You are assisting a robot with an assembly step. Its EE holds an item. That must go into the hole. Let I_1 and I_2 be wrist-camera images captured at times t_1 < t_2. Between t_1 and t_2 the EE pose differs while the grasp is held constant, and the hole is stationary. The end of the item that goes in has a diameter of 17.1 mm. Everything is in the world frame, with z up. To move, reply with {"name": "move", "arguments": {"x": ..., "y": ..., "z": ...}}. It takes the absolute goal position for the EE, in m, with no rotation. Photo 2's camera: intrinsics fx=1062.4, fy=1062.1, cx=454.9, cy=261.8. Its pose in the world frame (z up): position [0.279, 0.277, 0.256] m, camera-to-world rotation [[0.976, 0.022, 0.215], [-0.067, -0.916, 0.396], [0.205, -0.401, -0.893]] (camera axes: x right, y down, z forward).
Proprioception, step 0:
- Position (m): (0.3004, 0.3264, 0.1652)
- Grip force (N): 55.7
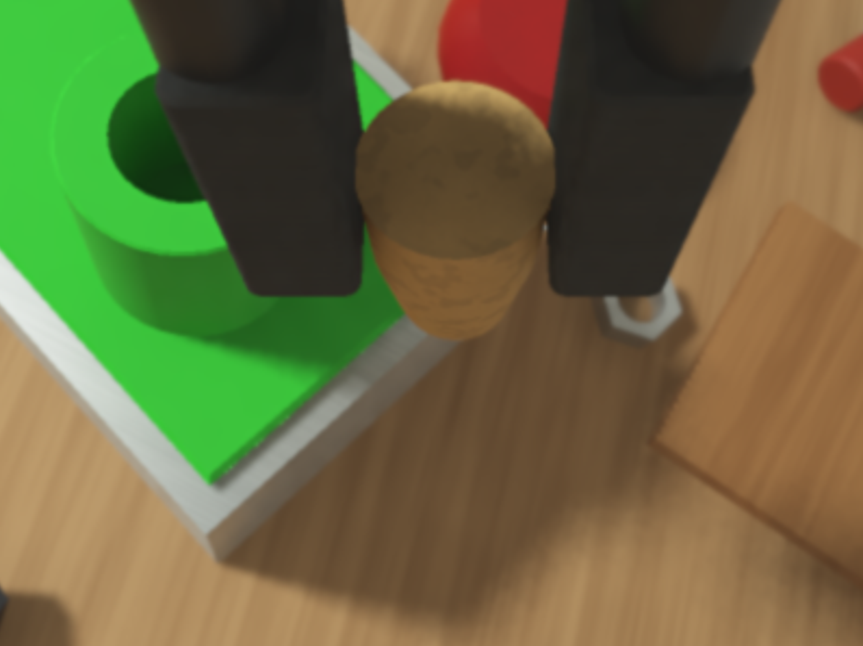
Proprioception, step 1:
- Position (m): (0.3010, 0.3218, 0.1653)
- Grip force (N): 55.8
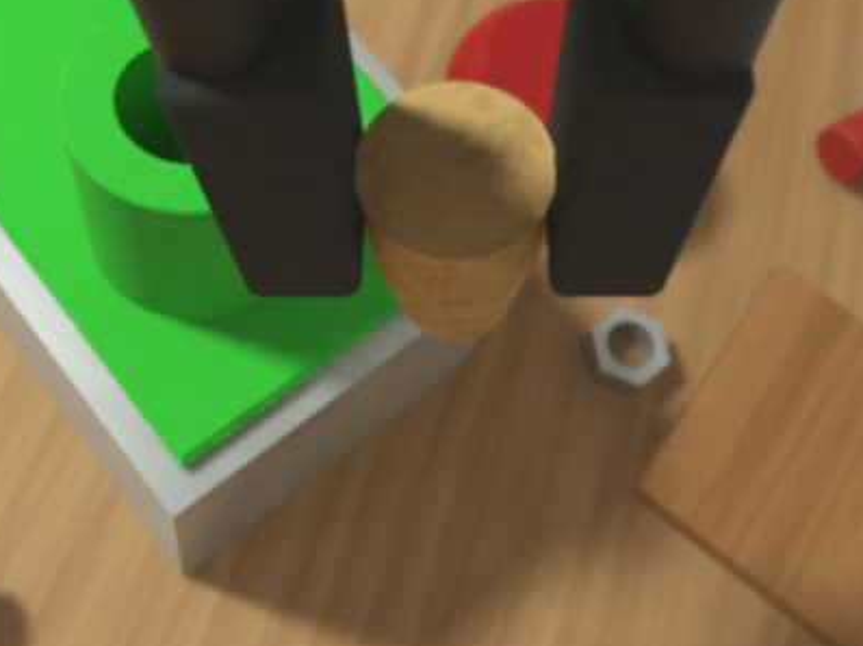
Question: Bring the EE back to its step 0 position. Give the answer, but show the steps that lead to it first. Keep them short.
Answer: Now at (0.3010, 0.3218, 0.1653)
Move by (-0.0006, 0.0046, -0.0001)
x: 0.3010 - 0.0006 = 0.3004
y: 0.3218 + 0.0046 = 0.3264
z: 0.1653 - 0.0001 = 0.1652
Final answer: {"name": "move", "arguments": {"x": 0.3004, "y": 0.3264, "z": 0.1652}}
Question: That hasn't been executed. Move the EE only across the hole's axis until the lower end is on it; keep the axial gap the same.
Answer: {"name": "move", "arguments": {"x": 0.2711, "y": 0.3478, "z": 0.1653}}
